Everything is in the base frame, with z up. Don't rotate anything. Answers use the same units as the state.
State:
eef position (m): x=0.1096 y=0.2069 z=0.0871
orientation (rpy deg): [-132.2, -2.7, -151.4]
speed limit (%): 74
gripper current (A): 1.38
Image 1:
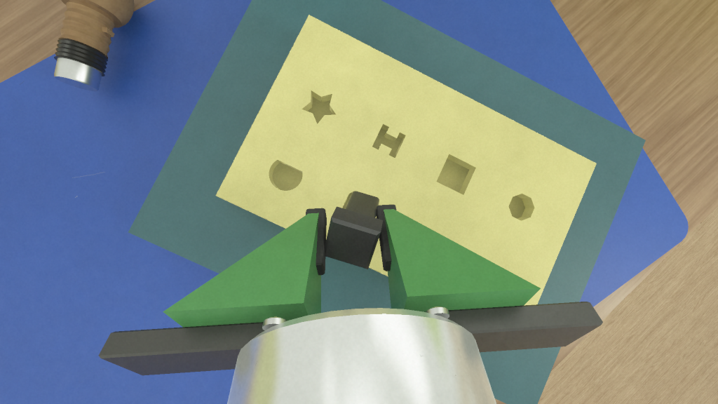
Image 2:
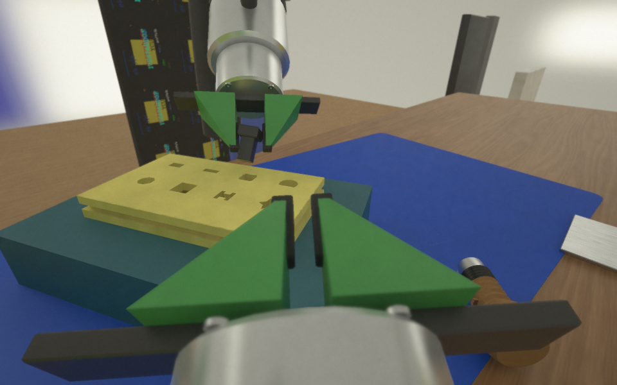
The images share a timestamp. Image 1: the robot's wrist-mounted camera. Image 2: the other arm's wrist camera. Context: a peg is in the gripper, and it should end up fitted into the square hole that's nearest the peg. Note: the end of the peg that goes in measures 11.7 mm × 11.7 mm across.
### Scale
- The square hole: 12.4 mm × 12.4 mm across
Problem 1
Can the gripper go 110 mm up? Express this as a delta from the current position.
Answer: x=0.0000 y=0.0000 z=0.1100
